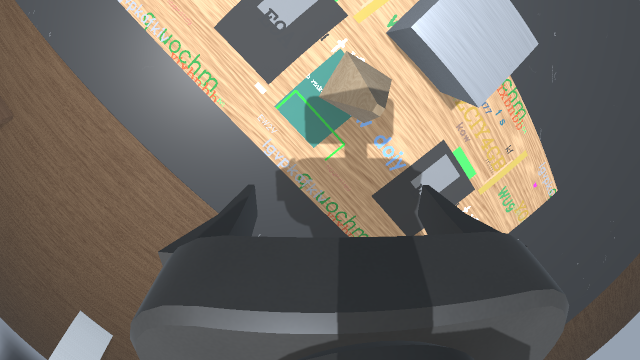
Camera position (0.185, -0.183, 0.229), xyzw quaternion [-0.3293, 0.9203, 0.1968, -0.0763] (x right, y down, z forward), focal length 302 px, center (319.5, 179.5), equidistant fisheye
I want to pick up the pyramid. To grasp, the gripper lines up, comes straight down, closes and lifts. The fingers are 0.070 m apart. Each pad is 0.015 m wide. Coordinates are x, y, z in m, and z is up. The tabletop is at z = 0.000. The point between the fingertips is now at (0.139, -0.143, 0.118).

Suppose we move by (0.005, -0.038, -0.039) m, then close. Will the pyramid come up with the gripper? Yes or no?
Yes

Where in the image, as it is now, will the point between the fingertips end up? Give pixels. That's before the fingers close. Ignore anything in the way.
(376, 106)

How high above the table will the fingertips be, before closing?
0.080 m

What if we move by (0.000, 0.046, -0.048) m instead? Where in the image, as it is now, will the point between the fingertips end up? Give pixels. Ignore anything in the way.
(285, 214)

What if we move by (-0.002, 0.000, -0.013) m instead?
(341, 189)

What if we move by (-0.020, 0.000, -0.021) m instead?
(366, 202)

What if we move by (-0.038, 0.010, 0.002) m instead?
(385, 261)
